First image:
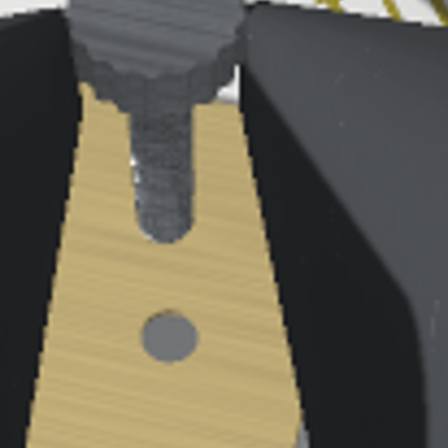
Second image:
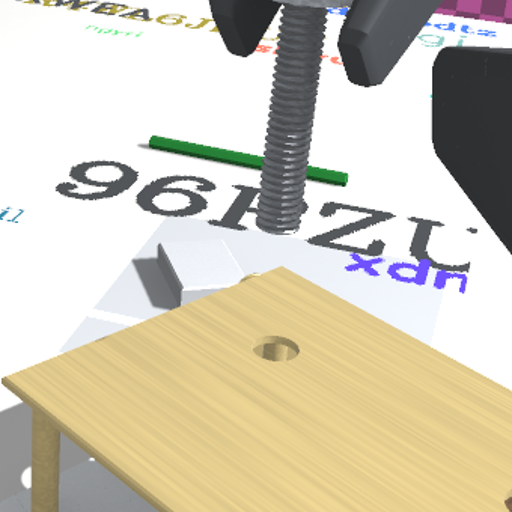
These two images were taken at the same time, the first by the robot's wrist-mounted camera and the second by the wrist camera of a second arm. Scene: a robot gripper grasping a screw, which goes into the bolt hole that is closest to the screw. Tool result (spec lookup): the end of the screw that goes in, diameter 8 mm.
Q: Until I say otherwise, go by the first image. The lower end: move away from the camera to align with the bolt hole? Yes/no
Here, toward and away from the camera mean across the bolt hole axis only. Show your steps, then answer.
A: The first image: lower end at (165, 219), bolt hole at (169, 335)
The second image: lower end at (277, 226), bolt hole at (275, 348)
Let g be the gap along the axis, d the offset away from the first image's camera, and s the offset to the right in the first image
s ≈ 0.2 mm
In the first image it looks 15.6 mm out along the axis: 0.44 g + 0.9 d = 15.6
In the second image it looks 20.6 mm out along the axis: 0.85 g - 0.48 d + 0.21 s = 20.6
Solving: g = 26.6 mm, d = 4.3 mm
Answer: No
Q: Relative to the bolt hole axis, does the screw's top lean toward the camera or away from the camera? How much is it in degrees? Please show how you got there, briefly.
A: If it were straight, the screw would be seen about 31° from end-on
It's seen about 28° from end-on
Its top leans 31 - 28 = 3° toward the camera, so its lower end points away from the camera
Answer: Toward, 3°
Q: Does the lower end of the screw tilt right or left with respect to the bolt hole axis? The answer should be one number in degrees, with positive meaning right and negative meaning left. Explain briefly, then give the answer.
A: Lower end at (165, 219)
30 mm back along its center line: (160, 98)
If it were straight, that would be at (159, 86)
The difference has a component of 0.2 px right
At about 8.56 px/mm, that's 0.2 / 8.56 = 0.0 mm
Its top leans asin(0.0 / 30) = 0° that way
Answer: 0
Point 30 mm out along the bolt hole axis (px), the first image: (164, 234)
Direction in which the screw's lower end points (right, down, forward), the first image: [-0.02, 0.54, 0.84]
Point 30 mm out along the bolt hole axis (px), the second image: (291, 200)
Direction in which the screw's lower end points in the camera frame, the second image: [-0.10, 0.94, 0.34]
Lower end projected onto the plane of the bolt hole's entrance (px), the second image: (263, 358)
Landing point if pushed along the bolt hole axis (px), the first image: (169, 309)
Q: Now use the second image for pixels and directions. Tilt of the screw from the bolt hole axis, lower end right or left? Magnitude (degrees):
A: Left, 1°
